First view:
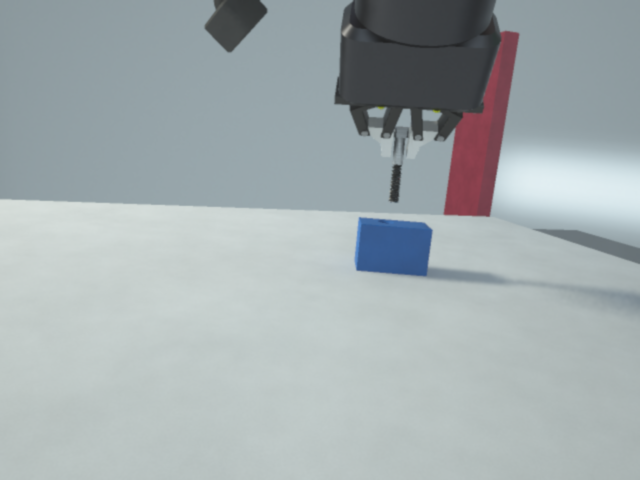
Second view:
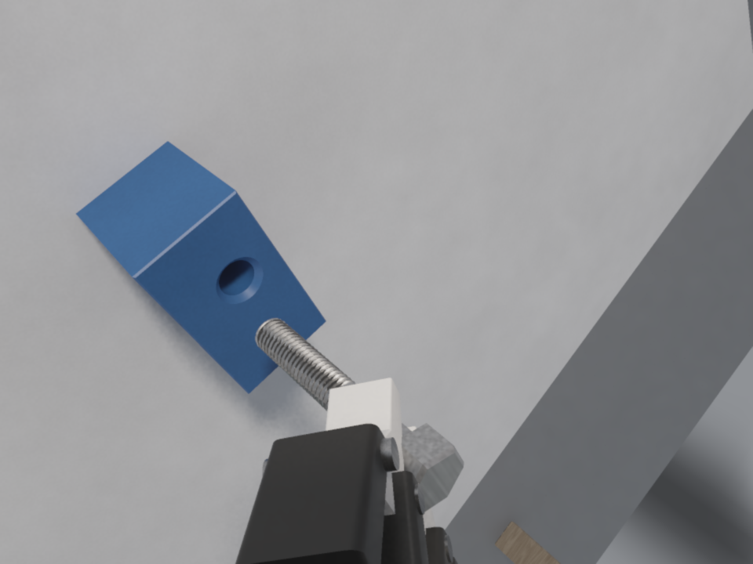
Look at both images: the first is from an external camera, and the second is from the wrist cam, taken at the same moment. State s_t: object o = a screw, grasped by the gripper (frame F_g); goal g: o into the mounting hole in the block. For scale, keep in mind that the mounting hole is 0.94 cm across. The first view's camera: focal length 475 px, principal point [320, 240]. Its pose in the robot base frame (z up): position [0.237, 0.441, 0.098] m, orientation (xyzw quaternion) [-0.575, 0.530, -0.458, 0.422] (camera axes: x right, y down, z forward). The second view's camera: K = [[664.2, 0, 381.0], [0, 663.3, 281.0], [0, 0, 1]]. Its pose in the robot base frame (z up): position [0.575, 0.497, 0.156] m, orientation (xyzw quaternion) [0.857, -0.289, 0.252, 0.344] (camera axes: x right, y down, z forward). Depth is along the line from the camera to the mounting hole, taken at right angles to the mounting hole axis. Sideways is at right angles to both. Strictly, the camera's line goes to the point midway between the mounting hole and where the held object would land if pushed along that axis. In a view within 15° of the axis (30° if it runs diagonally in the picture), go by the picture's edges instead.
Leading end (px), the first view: [393, 202]
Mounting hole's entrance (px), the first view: [385, 221]
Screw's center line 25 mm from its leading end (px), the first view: [396, 167]
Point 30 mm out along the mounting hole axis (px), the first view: [390, 181]
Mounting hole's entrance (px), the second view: [240, 280]
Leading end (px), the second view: [269, 332]
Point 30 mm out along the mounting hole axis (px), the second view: [311, 345]
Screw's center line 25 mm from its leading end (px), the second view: [336, 392]
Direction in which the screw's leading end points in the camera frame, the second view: [-0.64, -0.43, 0.64]
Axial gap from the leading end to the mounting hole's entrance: 0.0158 m
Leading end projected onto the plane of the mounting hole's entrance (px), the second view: [235, 300]
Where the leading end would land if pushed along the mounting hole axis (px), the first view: [391, 223]
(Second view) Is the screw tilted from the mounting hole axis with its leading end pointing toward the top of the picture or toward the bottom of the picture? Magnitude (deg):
1° down
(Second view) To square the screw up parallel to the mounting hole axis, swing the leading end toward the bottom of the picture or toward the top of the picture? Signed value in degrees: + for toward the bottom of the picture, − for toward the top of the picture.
-1
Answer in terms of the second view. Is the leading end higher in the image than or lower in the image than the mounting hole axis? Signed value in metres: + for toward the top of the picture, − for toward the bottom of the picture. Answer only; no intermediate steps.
-0.0041
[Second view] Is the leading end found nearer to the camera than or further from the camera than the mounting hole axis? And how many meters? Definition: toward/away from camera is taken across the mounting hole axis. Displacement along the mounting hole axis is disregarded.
0.0030 m further
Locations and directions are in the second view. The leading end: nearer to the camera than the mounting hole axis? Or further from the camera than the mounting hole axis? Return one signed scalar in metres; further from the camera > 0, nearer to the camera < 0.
0.0030
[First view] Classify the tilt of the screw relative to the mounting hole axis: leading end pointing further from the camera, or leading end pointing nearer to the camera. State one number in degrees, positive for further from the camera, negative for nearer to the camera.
-1
